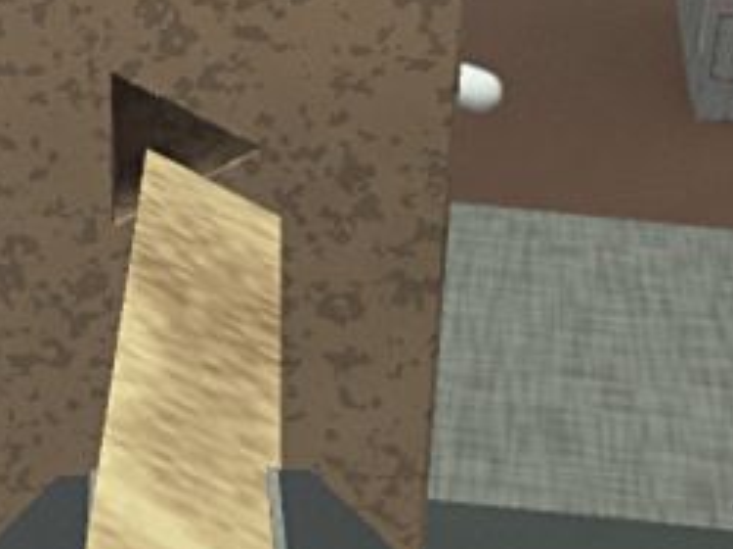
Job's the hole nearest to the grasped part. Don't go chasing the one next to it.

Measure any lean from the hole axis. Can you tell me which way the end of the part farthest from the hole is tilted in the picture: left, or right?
Left
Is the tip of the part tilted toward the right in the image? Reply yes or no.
yes
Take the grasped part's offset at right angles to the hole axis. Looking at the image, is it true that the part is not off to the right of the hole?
No
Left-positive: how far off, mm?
-3.6 mm
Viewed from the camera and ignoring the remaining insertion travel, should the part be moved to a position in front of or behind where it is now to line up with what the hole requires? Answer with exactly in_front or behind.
behind
